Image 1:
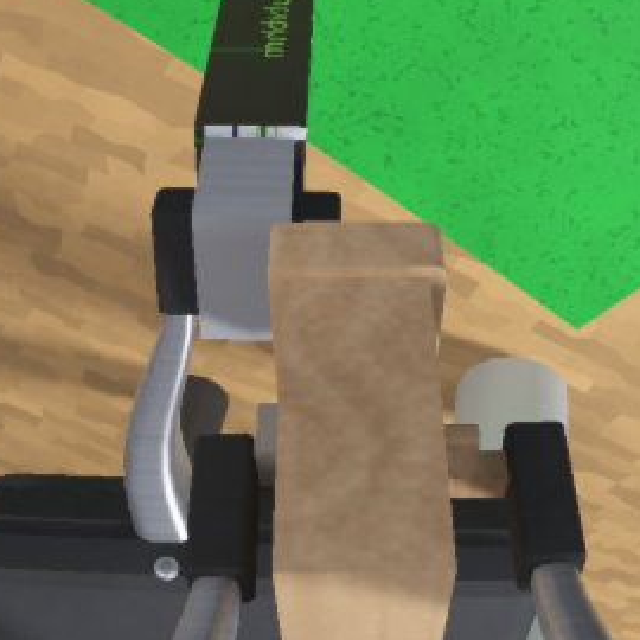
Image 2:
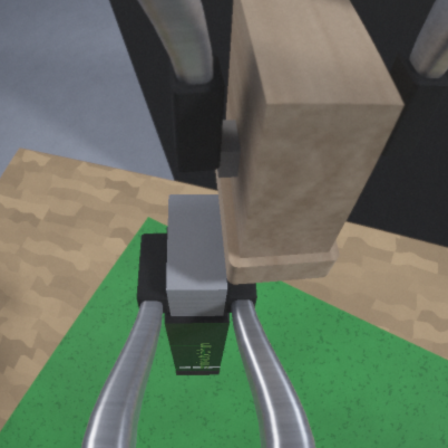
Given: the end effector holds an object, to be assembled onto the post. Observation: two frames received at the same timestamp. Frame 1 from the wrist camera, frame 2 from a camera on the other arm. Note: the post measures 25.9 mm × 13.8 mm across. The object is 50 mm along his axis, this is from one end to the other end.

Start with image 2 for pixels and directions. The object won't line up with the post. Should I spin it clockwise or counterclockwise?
Spin it 3° clockwise.
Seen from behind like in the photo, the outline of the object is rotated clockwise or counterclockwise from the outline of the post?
counterclockwise
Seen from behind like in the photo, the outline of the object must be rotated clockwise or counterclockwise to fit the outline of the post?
clockwise
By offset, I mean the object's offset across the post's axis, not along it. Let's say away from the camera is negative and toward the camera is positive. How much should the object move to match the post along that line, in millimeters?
+5.0 mm
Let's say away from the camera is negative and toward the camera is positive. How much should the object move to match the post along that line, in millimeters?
+5.0 mm
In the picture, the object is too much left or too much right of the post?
Too much right
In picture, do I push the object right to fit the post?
No
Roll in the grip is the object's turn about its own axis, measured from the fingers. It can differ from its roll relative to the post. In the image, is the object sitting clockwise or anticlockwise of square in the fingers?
clockwise
